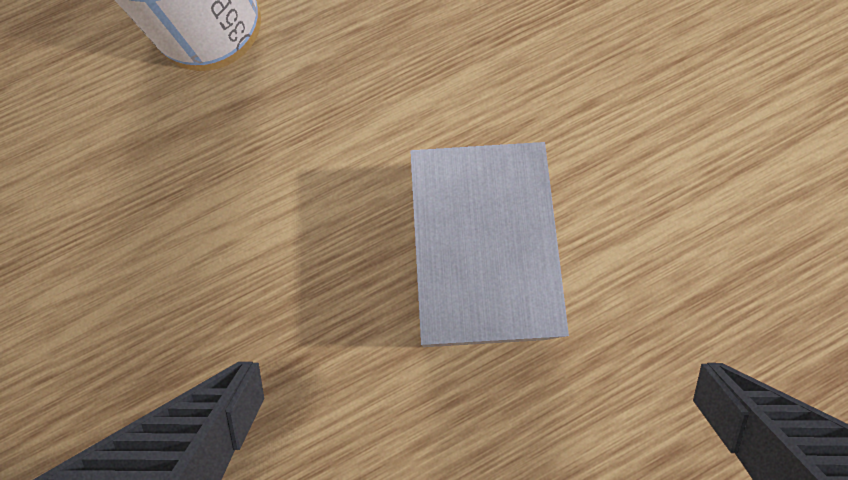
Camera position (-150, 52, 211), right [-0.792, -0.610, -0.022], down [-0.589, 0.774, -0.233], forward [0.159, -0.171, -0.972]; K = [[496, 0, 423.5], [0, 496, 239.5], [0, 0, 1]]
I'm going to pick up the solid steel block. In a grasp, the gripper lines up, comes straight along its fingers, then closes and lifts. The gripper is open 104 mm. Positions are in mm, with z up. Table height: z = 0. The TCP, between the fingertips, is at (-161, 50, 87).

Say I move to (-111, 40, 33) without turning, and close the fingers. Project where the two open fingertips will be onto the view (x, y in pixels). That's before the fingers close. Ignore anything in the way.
(230, 264) and (514, 264)

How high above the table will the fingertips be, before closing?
33 mm

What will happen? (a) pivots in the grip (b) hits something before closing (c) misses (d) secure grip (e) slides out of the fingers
b
